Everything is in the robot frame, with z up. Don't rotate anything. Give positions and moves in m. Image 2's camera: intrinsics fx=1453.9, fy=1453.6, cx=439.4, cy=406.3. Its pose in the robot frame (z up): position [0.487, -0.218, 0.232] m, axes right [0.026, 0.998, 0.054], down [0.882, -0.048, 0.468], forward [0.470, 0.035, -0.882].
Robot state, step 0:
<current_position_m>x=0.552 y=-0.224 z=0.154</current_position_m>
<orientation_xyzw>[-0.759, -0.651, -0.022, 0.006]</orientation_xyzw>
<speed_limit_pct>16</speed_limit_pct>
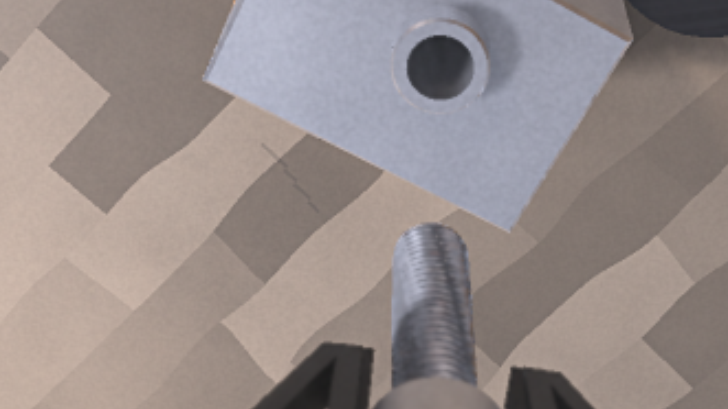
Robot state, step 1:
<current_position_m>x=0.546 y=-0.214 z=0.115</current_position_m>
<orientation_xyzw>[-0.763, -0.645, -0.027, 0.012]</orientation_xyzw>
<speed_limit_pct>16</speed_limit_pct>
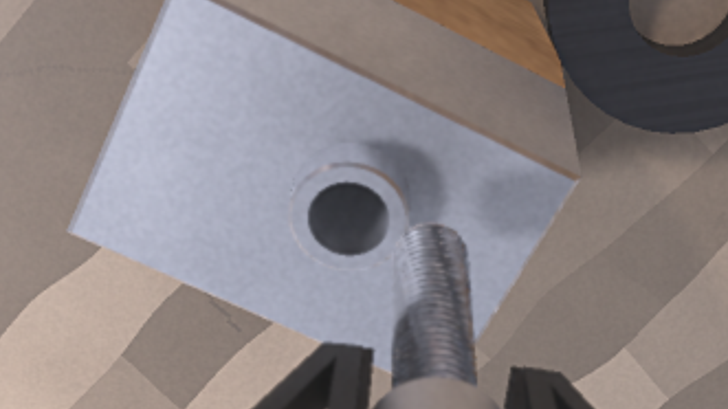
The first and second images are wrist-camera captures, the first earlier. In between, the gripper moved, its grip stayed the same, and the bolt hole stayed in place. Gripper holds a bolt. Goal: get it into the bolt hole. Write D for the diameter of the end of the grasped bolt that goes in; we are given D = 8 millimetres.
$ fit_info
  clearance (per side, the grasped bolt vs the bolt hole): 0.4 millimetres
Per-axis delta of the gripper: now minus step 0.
x=-0.006 y=0.010 z=-0.039
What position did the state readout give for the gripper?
x=0.546 y=-0.214 z=0.115
